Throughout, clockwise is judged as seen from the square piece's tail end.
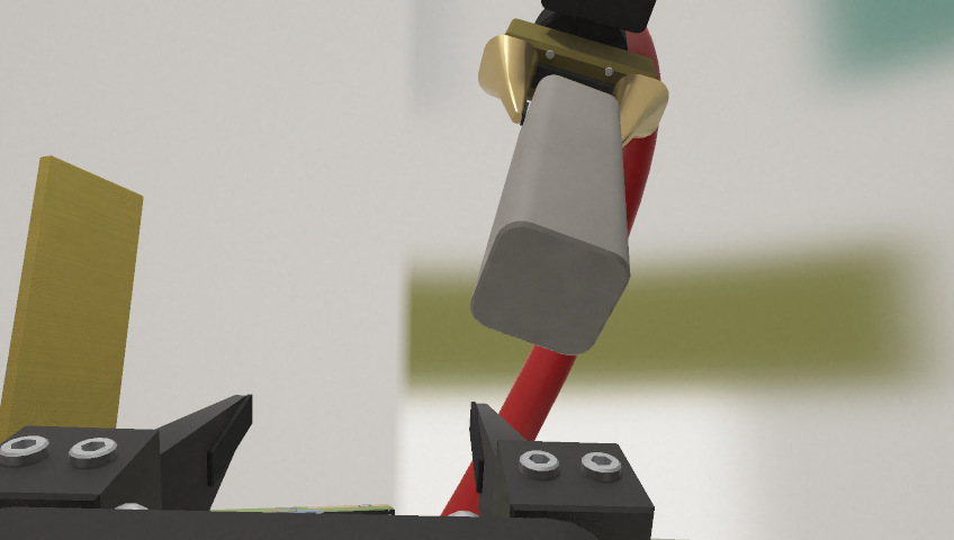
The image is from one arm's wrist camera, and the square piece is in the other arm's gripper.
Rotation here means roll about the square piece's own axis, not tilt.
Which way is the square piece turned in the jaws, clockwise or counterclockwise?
Counterclockwise
